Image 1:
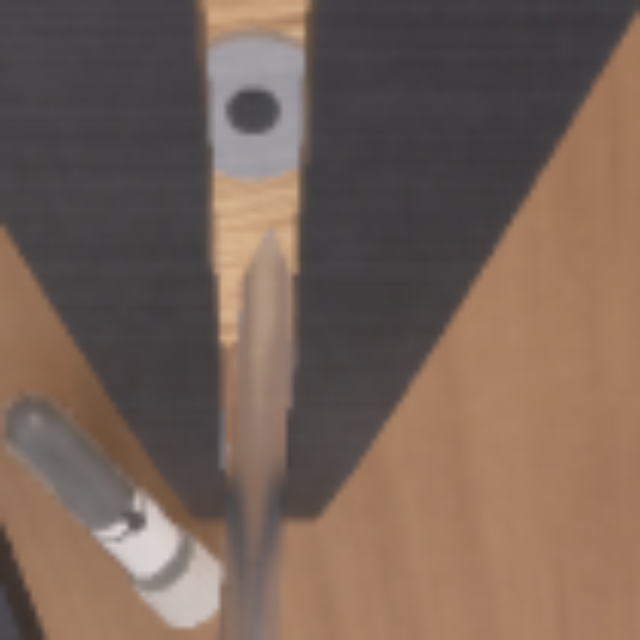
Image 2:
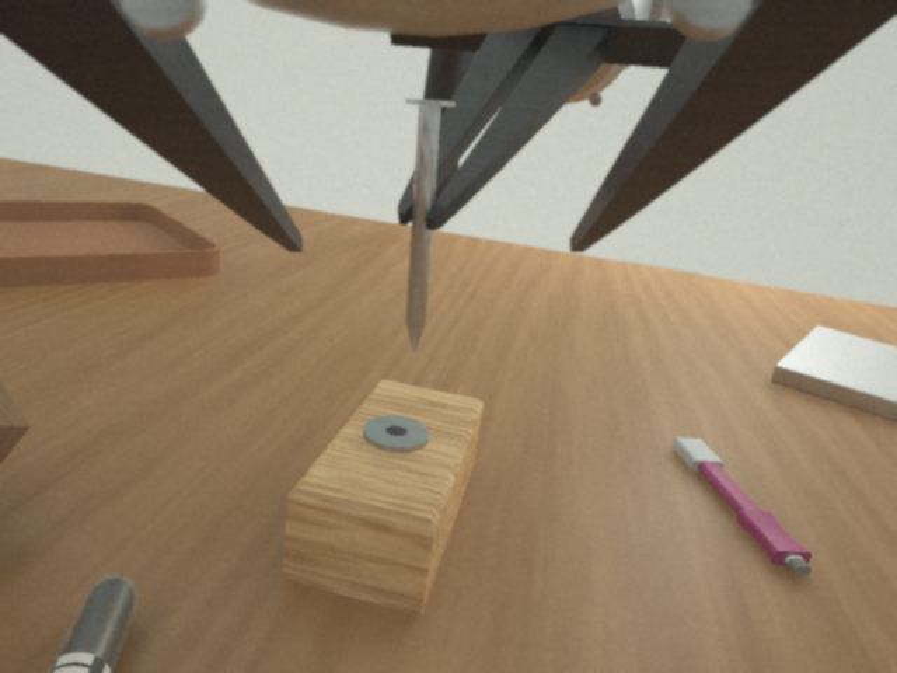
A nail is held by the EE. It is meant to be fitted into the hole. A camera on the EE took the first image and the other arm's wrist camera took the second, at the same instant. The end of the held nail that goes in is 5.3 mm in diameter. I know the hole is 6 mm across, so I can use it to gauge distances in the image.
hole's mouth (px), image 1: [253, 111]
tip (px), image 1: [270, 230]
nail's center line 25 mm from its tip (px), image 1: [261, 406]
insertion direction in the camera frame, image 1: [-0.03, -0.82, 0.57]
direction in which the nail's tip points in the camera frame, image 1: [0.04, -0.82, 0.57]
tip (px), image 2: [413, 351]
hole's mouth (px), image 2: [396, 430]
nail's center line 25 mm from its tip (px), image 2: [420, 255]
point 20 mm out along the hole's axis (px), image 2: [405, 361]
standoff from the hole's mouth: 22 mm
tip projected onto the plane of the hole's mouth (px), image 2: [403, 429]
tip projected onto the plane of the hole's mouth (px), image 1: [264, 93]
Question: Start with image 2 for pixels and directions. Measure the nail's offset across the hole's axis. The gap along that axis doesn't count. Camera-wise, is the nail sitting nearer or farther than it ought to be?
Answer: farther
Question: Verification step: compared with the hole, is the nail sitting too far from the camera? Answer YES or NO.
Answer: YES
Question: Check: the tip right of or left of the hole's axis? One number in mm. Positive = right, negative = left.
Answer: 2
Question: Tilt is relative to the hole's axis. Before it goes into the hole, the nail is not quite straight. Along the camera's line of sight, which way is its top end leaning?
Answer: Away from the camera
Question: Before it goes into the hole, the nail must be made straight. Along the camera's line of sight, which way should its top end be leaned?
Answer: Toward the camera
